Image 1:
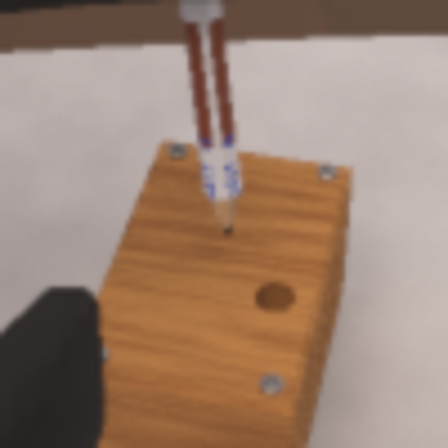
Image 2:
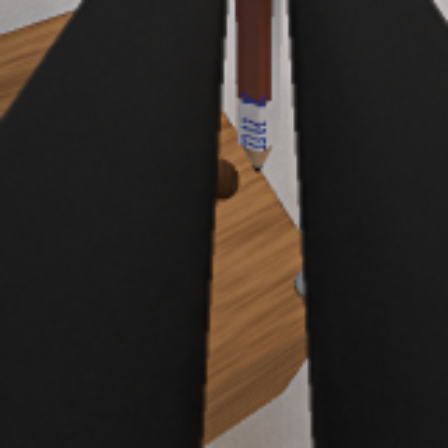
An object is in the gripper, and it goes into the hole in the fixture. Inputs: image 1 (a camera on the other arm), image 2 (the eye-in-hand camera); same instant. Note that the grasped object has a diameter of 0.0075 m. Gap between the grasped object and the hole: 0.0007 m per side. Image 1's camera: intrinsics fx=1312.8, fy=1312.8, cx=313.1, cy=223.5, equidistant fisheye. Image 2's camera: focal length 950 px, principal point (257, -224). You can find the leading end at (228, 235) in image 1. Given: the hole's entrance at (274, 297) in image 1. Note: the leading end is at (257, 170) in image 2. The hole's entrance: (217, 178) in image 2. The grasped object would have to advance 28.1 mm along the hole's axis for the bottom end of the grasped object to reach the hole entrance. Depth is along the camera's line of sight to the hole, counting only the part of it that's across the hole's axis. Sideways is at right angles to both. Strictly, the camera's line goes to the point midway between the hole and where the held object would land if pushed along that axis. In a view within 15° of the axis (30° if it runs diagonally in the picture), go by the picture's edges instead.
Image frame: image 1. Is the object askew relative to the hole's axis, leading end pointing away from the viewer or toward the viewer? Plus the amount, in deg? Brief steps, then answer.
Leading end at (228, 235)
30 mm back along its center line: (211, 94)
If it were straight, that would be at (228, 114)
The difference has a component of 25.2 px away from the viewer
At about 3.39 px/mm, that's 25.2 / 3.39 = 7.4 mm
Its tail end leans asin(7.4 / 30) = 14° that way, so its leading end points toward the viewer
Answer: Toward, 14°
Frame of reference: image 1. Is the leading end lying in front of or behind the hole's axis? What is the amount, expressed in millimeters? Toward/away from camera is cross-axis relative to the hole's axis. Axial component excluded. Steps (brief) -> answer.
Image 1: leading end at (228, 235), hole at (274, 297)
Image 2: leading end at (257, 170), hole at (217, 178)
Let g be the gap along the axis, d the offset away from image 1's camera, and s the offset to the right in image 1
s ≈ -9.6 mm
In image 1 it looks 11.7 mm out along the axis: 0.69 g + 0.72 d + 0.02 s = 11.7
In image 2 it looks 5.5 mm across the axis (right is positive): -0.91 d + 0.41 s = 5.5
Solving: g = 28.1 mm, d = -10.4 mm
Answer: In front, 10.4 mm
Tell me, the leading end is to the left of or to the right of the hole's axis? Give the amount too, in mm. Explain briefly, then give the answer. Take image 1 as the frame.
Leading end at (228, 235), hole at (274, 297)
Gap along the axis ≈ 28.1 mm
Pushed straight in, it lands at (229, 332)
Its miss has a component of 45.3 px to the left
Scale that way ≈ 4.71 px/mm
Offset = 45.3 / 4.71 = 9.6 mm
Answer: Left, 9.6 mm
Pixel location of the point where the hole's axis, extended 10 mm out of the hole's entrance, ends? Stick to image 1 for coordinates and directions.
(275, 264)
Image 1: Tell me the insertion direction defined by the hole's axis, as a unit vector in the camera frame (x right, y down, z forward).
[-0.04, 0.73, 0.68]
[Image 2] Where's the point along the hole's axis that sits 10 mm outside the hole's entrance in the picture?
(229, 150)
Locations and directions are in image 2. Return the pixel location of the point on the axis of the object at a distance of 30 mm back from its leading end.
(257, 42)
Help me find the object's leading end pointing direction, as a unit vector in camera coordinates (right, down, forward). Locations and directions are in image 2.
[0.00, 0.85, 0.53]
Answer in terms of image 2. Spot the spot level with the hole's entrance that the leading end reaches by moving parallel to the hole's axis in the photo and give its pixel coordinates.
(218, 252)
